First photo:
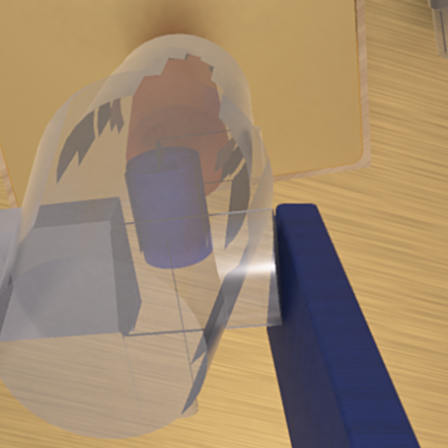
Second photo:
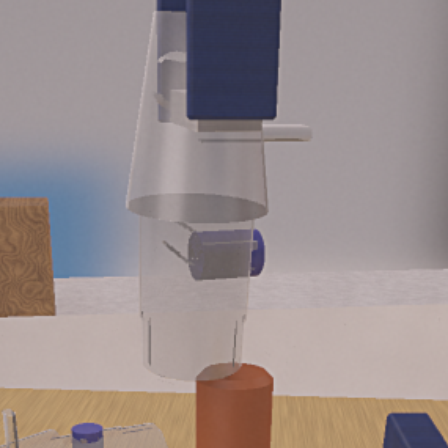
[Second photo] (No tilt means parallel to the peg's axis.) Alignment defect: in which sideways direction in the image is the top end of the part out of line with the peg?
Right

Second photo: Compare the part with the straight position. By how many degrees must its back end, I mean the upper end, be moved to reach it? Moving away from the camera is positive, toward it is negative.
+7°

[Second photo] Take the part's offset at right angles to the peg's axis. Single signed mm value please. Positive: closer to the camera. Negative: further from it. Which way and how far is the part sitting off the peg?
2

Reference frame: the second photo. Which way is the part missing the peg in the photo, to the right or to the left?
It's missing it to the left.

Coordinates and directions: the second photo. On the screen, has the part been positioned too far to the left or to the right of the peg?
It has been positioned too far to the left.
